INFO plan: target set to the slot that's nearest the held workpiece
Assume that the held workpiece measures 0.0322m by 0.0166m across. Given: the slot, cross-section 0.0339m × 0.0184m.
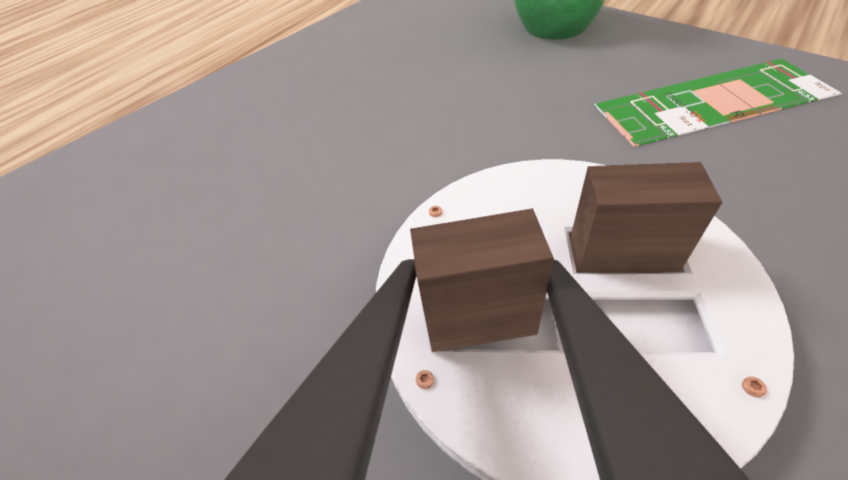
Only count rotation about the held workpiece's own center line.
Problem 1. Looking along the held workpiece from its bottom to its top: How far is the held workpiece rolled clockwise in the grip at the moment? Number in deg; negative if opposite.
+12
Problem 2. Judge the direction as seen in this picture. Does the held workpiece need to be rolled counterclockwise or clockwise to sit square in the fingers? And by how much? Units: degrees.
Clockwise, 12°
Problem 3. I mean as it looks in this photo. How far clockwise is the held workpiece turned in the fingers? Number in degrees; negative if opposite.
-12
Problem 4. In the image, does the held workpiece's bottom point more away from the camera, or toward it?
Away
